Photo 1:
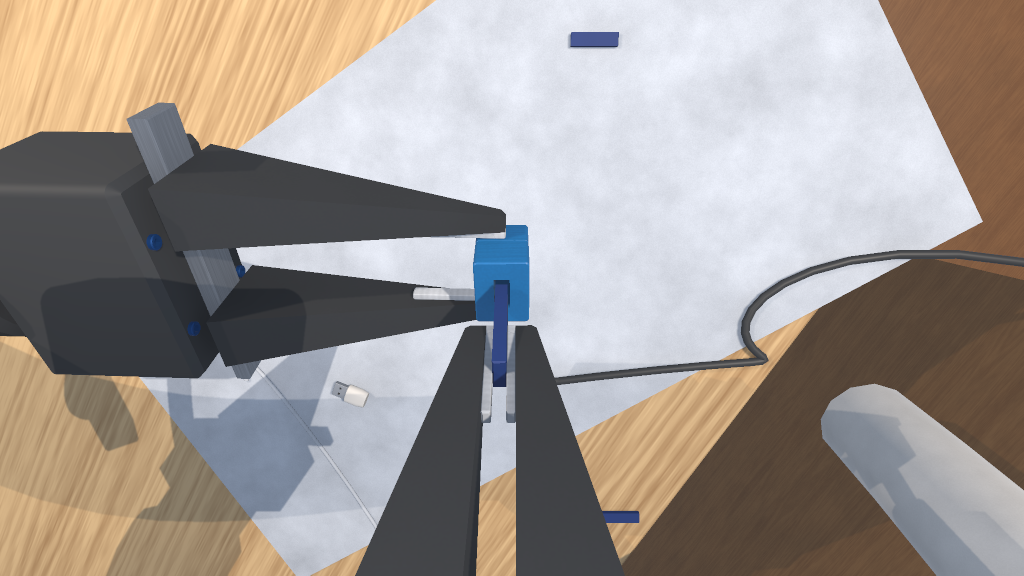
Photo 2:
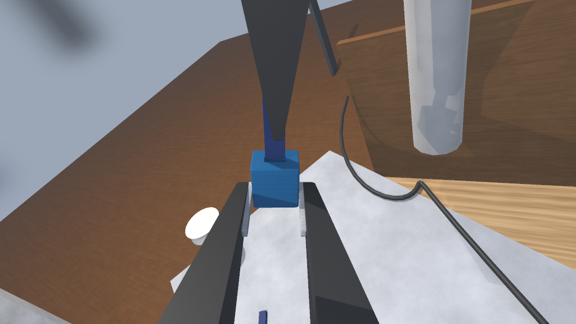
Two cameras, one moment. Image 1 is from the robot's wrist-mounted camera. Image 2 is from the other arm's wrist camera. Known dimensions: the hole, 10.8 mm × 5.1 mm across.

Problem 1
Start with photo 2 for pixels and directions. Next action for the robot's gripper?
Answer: It's lined up and straight, so push it straight in.
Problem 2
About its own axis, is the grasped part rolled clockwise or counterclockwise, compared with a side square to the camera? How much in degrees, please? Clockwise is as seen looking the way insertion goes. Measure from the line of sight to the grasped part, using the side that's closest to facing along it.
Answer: 1.3° clockwise
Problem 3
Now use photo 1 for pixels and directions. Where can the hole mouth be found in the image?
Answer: [501, 293]
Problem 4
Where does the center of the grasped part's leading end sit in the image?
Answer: [501, 295]
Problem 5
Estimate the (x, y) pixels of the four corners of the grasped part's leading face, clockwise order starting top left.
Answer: [496, 284], [506, 284], [506, 306], [497, 306]
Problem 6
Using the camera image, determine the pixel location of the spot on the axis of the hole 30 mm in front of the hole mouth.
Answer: [499, 360]
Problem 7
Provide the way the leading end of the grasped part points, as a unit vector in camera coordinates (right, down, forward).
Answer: [0.01, -0.58, 0.81]
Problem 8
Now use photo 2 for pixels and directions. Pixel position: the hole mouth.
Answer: [275, 159]
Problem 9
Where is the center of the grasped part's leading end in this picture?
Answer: [275, 157]
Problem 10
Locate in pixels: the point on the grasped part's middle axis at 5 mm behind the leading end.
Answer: [275, 148]
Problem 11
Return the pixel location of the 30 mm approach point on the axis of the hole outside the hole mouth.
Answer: [273, 101]
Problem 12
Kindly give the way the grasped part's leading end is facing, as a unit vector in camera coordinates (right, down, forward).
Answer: [0.00, 0.83, 0.56]
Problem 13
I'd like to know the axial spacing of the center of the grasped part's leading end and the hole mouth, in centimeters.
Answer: 0.1
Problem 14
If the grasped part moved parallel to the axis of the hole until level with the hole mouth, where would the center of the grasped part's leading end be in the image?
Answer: [275, 159]
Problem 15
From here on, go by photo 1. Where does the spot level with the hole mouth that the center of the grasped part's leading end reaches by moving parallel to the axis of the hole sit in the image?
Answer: [501, 293]
